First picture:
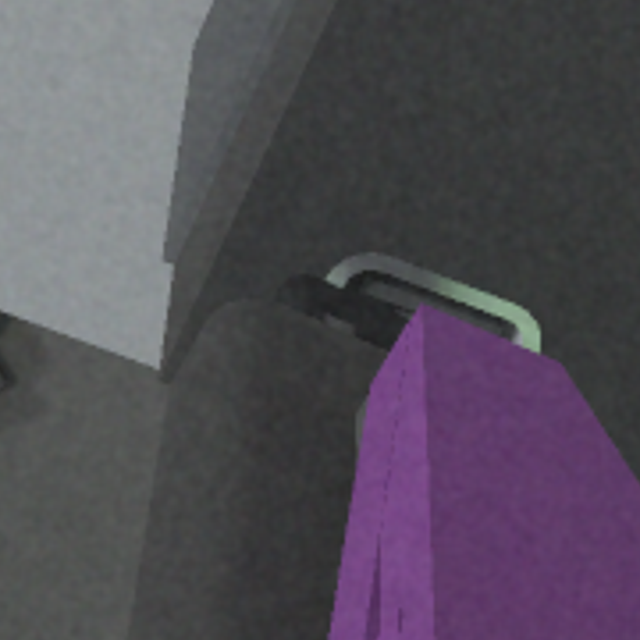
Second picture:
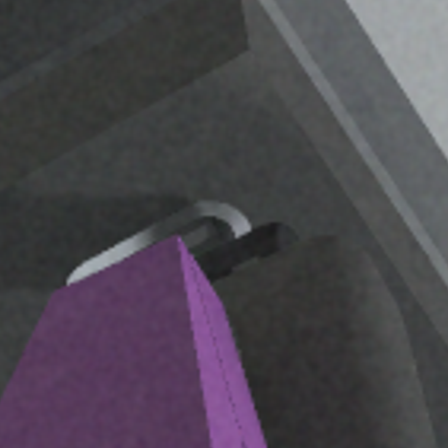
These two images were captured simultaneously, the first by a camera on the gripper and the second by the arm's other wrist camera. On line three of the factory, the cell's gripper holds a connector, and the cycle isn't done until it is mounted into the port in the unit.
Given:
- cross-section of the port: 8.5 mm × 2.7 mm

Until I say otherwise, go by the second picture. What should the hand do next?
Roll the connector 3 degrees counterclockwise, as seen from its back end. Move the connector 3.0 mm left and 1.3 mm farther from the camera. Then slide it straight in.
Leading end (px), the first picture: (366,323)
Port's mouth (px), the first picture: (431,319)
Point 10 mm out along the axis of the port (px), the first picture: (440,451)
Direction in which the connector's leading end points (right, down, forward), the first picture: [0.05, -0.41, 0.91]
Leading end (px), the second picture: (219,268)
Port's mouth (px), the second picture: (158,266)
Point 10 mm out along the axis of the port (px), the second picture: (164,385)
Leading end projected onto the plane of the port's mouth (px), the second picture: (216,238)
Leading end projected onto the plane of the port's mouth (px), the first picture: (365,290)
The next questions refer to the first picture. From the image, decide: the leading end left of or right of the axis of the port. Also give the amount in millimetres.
2.8 mm left
